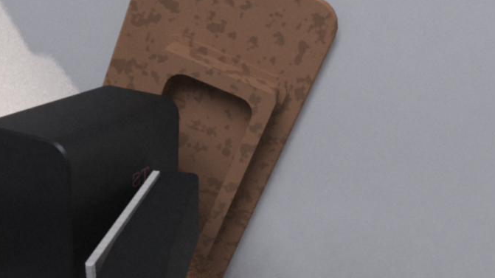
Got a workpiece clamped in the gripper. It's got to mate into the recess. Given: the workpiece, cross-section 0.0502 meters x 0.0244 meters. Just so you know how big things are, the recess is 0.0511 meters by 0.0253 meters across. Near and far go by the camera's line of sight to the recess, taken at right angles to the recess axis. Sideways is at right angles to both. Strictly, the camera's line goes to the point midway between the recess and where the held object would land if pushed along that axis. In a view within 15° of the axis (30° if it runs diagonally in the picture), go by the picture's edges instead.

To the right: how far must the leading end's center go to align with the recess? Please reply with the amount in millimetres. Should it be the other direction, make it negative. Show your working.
Leading end at [137, 183], recess at [184, 161]
Gap along the axis ≈ 15.8 mm
Pushed straight in, it lands at [159, 154]
Its miss has a component of 24.7 px to the left
Scale that way ≈ 3.52 px/mm
Offset = 24.7 / 3.52 = 7.0 mm
So: 7.0
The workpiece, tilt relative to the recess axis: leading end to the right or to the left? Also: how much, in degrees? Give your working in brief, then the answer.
Leading end at [137, 183]
30 mm back along its center line: [36, 243]
If it were straight, that would be at [77, 262]
The difference has a component of 45.0 px to the left
At about 5.16 px/mm, that's 45.0 / 5.16 = 8.7 mm
Its rear end leans asin(8.7 / 30) = 17° that way, so its leading end points to the right
So: Right, 17 degrees
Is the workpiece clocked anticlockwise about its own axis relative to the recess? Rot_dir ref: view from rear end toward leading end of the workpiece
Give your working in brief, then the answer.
Across its leading end, its midline runs from [137, 267] to [137, 91]
Matched to the recess, that would run from [110, 254] to [167, 103]
So it's rolled about 20° anticlockwise
So: Yes
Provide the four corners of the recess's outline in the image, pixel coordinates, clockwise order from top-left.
[170, 68], [257, 104], [196, 244], [116, 214]
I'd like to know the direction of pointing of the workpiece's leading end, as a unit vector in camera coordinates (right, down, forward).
[0.27, -0.18, 0.94]
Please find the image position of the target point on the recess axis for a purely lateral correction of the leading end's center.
[165, 191]
